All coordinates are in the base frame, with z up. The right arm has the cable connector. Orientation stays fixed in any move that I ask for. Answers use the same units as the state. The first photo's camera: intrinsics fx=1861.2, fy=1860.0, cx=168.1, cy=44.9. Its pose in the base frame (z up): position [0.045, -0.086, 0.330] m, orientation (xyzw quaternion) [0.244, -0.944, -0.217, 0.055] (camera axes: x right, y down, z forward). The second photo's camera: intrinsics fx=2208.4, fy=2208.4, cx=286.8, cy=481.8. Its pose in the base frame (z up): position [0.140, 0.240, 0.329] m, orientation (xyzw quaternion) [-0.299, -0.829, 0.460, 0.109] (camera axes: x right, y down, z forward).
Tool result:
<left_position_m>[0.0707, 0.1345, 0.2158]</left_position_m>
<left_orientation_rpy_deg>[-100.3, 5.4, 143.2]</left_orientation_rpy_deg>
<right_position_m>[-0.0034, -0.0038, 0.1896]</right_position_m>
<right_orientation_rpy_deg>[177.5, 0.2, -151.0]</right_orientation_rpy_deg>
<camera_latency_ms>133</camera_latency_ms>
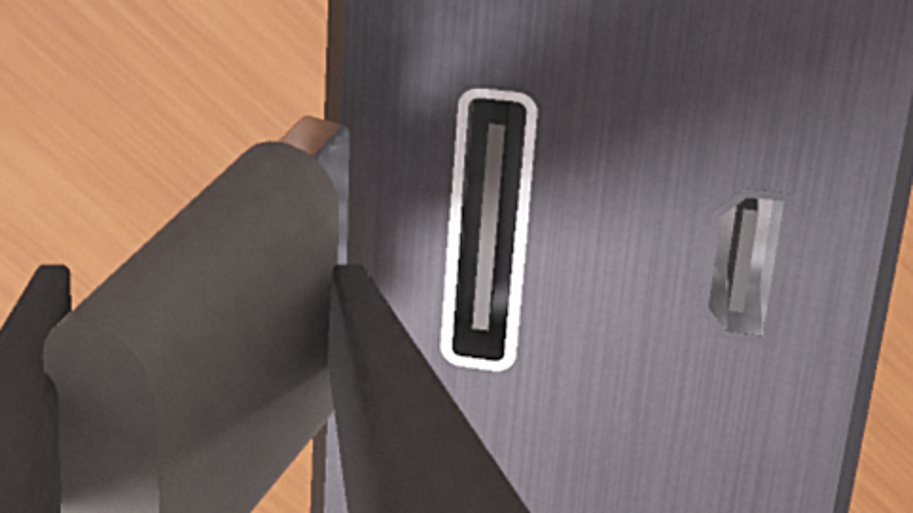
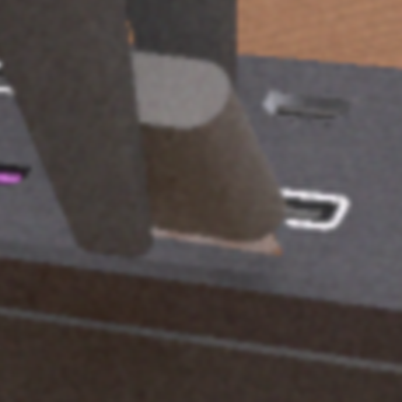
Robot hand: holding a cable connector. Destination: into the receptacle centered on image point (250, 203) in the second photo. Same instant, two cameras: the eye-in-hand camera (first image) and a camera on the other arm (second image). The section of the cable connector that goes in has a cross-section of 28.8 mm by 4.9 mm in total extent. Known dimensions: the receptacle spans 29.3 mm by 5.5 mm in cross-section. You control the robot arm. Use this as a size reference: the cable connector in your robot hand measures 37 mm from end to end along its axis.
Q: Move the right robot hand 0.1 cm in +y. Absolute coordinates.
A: [-0.0034, -0.0028, 0.1896]
